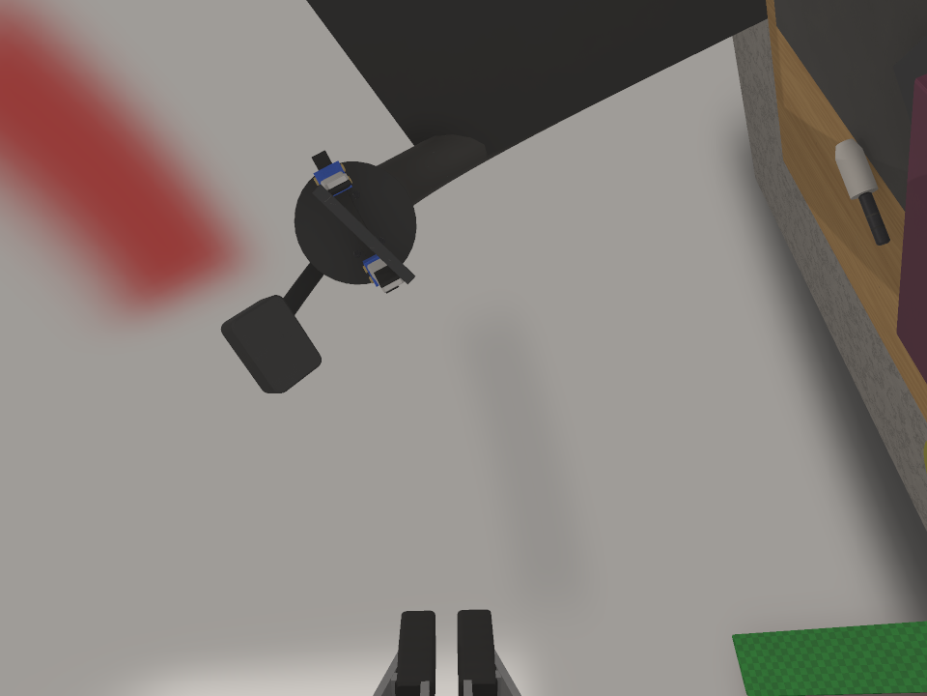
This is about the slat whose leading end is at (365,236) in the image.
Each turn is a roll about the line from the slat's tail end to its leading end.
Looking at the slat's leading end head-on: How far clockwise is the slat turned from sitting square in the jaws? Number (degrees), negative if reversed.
-18
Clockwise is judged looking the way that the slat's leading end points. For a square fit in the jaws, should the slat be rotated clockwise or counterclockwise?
Counterclockwise
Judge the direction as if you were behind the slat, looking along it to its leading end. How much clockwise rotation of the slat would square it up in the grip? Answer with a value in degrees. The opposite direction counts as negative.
-18
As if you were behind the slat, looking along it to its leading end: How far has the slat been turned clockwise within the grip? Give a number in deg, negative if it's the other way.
+18
